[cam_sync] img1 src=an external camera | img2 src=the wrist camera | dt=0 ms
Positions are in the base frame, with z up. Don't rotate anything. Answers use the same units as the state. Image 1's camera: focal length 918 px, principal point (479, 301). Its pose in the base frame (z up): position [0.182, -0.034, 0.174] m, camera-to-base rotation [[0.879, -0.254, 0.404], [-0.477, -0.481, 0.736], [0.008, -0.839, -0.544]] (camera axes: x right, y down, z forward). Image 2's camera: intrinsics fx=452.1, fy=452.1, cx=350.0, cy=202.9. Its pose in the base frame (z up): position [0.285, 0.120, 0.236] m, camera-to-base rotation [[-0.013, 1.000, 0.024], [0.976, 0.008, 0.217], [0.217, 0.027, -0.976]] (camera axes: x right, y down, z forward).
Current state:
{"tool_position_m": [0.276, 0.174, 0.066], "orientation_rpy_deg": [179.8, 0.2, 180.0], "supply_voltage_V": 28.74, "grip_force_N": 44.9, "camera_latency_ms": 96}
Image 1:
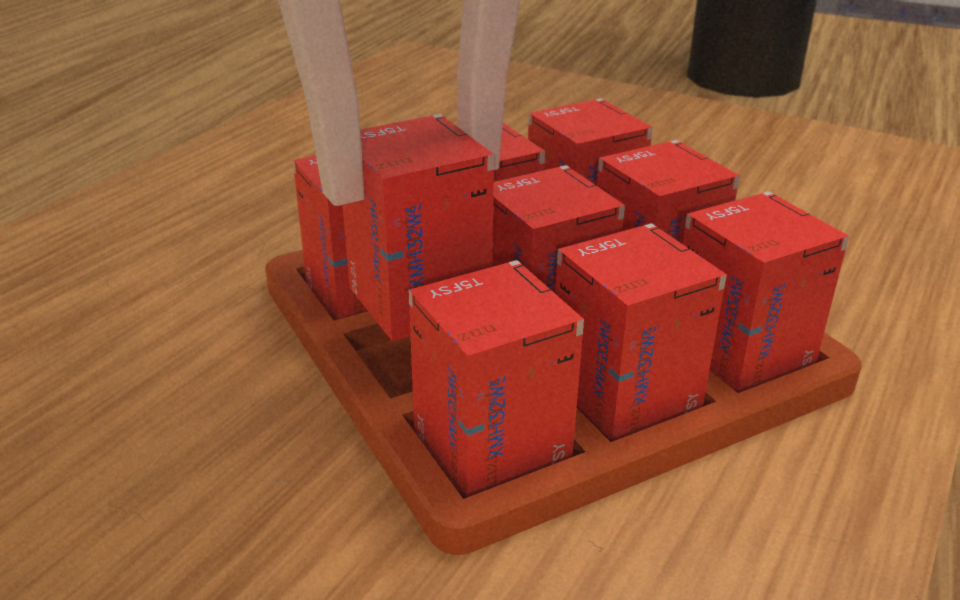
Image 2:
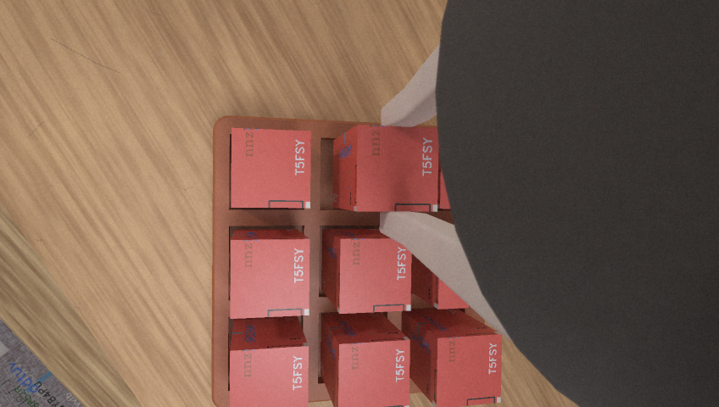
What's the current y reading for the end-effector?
0.174 m

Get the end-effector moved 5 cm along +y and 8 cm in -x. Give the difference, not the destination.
[-0.080, 0.050, 0.000]

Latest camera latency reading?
96 ms
